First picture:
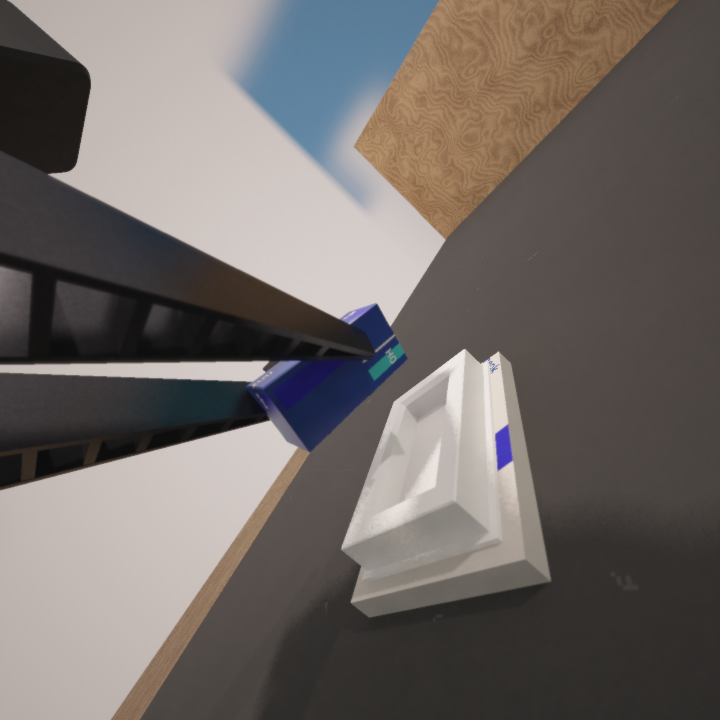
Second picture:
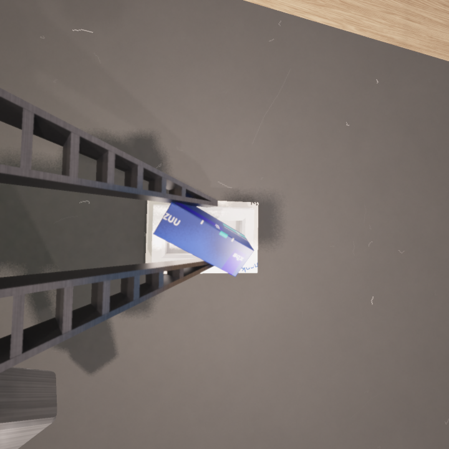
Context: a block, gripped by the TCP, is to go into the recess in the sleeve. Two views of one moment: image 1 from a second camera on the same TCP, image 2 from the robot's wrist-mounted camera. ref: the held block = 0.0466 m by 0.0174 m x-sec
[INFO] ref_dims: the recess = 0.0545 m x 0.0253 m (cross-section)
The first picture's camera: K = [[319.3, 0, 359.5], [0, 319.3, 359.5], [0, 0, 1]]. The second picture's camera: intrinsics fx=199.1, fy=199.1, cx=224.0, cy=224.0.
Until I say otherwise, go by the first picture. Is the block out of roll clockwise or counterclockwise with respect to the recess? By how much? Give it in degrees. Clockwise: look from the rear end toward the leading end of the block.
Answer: 29.7 degrees clockwise
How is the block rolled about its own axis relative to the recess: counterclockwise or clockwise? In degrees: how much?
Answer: 29.7 degrees clockwise
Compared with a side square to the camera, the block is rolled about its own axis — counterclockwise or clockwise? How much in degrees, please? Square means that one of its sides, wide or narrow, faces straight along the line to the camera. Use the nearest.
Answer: 24.3 degrees counterclockwise
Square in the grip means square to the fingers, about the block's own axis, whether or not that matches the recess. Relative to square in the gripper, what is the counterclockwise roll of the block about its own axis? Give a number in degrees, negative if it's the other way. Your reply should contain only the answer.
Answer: -29.6
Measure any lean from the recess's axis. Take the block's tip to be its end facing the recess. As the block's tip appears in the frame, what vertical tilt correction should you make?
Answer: Tip tilted up
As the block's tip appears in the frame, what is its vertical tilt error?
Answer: Tip tilted down
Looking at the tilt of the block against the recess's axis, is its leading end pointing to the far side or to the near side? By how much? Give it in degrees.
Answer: 11.5 degrees to the far side
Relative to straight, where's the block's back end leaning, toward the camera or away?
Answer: It's leaning toward the camera.
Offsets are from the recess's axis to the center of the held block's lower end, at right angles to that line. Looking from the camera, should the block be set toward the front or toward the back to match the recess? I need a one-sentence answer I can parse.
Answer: It should be set toward the front.
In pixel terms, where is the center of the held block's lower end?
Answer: [350, 399]
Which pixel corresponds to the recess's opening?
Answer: [412, 432]
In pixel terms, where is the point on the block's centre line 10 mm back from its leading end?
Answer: [335, 376]
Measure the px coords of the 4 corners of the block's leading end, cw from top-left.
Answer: [289, 442], [378, 362], [406, 360], [310, 452]
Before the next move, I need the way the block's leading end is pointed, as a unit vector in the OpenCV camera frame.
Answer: [0.50, 0.82, 0.28]
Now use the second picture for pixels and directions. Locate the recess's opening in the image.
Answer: [204, 237]
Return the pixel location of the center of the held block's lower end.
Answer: [204, 227]
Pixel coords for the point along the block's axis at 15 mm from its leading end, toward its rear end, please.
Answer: [205, 236]
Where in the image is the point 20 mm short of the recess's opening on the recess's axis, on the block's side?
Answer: [206, 238]
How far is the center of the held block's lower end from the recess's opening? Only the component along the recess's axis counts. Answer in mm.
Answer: 23.2 mm
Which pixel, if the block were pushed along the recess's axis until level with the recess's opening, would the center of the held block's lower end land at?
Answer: [203, 228]
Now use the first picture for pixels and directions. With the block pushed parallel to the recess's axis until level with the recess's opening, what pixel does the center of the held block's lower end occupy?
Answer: [399, 443]
